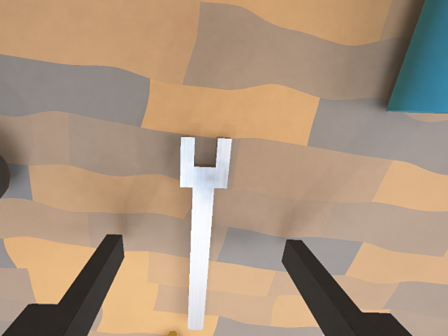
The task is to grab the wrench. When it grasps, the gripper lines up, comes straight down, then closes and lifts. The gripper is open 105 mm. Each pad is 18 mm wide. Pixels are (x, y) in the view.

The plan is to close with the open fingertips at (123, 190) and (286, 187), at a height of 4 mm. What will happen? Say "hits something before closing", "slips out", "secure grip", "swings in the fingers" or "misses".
secure grip
